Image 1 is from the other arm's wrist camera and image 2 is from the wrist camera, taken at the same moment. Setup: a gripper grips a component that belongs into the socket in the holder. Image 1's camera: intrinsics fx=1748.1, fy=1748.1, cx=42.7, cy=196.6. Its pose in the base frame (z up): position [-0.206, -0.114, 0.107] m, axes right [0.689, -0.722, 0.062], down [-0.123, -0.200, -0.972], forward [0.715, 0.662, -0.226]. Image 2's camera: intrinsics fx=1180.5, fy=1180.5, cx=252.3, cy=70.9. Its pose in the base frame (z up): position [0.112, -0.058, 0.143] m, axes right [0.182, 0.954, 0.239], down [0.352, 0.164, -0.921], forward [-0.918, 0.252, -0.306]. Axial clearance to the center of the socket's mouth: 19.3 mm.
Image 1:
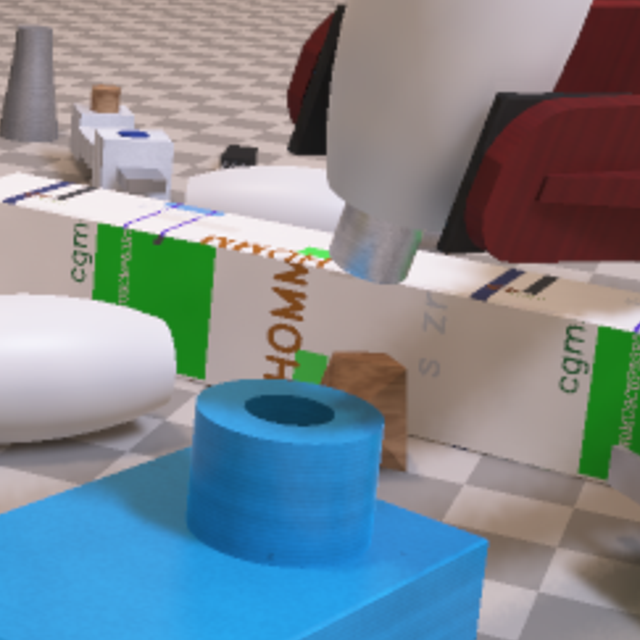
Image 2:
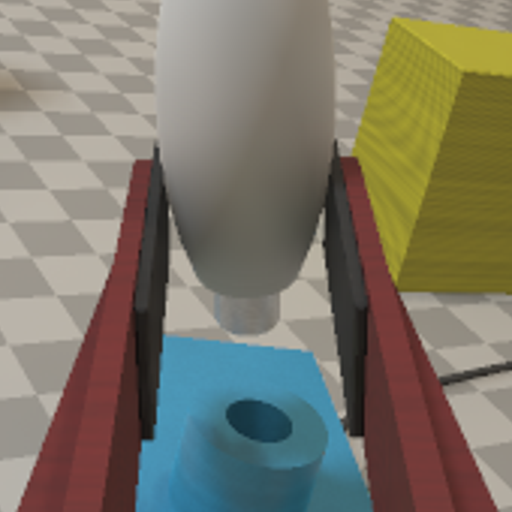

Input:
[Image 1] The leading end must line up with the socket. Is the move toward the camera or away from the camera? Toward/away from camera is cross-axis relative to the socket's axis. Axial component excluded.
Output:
Away

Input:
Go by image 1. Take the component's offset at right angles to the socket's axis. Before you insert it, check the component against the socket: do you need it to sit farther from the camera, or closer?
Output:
Farther

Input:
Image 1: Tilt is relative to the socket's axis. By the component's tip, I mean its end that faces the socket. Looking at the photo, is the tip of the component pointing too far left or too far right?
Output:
It's pointing too far left.

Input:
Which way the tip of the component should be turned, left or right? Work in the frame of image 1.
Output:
It should be turned to the right.

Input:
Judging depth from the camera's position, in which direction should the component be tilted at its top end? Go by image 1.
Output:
Away from the camera's position

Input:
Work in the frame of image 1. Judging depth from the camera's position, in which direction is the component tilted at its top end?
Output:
Toward the camera's position

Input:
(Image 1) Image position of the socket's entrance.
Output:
(289, 409)

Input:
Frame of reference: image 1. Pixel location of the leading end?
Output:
(366, 265)

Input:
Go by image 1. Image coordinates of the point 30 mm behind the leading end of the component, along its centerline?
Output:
(457, 25)

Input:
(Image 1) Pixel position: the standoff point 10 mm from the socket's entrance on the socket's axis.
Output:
(297, 330)

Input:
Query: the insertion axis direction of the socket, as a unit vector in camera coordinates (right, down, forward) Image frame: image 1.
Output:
[-0.06, 0.97, 0.23]

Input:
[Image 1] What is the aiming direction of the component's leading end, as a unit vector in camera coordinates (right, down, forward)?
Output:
[-0.26, 0.89, 0.37]

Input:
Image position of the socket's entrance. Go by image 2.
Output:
(259, 420)

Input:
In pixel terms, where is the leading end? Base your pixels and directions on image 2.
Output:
(247, 318)

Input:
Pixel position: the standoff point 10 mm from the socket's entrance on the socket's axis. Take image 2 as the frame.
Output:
(274, 366)

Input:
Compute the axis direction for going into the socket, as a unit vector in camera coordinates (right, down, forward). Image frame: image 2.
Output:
[-0.24, 0.92, 0.31]

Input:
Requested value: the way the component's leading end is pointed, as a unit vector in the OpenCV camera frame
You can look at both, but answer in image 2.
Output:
[0.01, 0.92, 0.38]

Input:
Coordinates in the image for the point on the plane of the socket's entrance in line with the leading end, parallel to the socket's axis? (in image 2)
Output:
(218, 425)

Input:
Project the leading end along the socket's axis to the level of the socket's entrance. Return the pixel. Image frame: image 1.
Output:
(349, 422)

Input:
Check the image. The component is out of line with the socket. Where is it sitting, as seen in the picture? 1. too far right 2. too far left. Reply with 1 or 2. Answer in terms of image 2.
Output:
2
